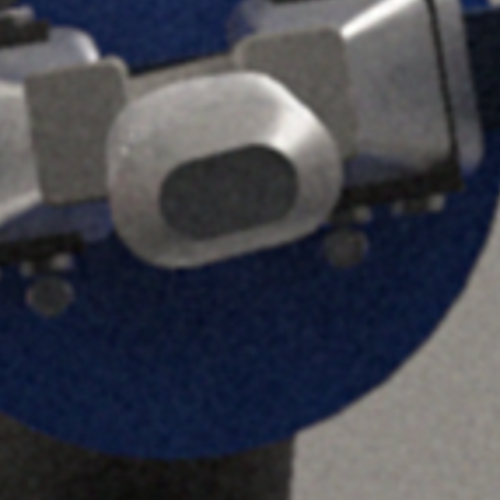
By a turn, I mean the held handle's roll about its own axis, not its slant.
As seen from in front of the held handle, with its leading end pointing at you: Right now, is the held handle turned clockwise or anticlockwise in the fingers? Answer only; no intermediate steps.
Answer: anticlockwise
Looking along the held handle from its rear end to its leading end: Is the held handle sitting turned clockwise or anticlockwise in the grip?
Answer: clockwise
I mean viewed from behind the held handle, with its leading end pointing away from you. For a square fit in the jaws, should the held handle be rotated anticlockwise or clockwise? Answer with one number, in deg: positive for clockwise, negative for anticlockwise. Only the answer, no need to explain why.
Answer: -5
